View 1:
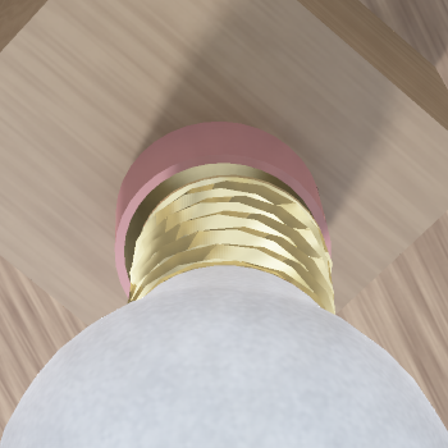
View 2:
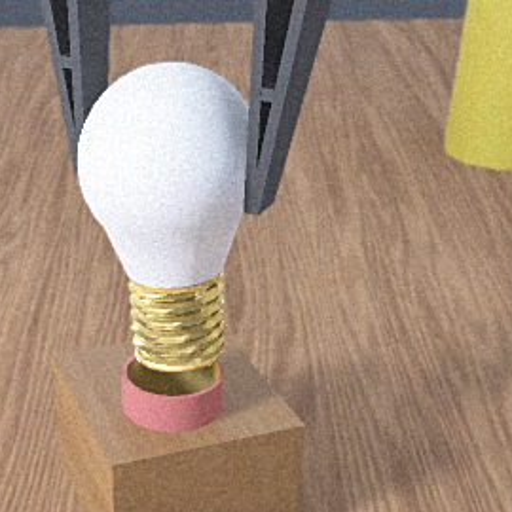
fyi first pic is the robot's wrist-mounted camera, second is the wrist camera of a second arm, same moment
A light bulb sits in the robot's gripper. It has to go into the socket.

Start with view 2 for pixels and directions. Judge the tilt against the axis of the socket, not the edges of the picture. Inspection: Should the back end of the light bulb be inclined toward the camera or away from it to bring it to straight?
The back end should be inclined 2° toward the camera.
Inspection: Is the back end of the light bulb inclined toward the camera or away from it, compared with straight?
The back end is inclined 2° away from the camera.
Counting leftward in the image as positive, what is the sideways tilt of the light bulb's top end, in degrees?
4°
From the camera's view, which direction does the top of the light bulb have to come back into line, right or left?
Right
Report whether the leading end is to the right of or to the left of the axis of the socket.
right
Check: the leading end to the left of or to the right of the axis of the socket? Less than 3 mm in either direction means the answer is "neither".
neither
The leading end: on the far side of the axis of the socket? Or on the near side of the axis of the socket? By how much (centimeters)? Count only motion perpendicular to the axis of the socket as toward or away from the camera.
0.14 cm to the far side
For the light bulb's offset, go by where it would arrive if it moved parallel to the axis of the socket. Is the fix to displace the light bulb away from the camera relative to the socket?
No
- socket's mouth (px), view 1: (222, 253)
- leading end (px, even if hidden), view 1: (231, 259)
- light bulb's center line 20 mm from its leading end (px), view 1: (229, 339)
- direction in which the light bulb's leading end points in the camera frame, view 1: [0.14, -0.28, 0.95]
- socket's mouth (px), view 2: (172, 370)
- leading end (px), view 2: (179, 351)
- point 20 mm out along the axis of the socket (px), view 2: (173, 308)
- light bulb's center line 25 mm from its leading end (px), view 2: (174, 270)
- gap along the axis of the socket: 0.55 cm
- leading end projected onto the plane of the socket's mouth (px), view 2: (178, 368)
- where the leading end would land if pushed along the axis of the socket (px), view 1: (229, 240)
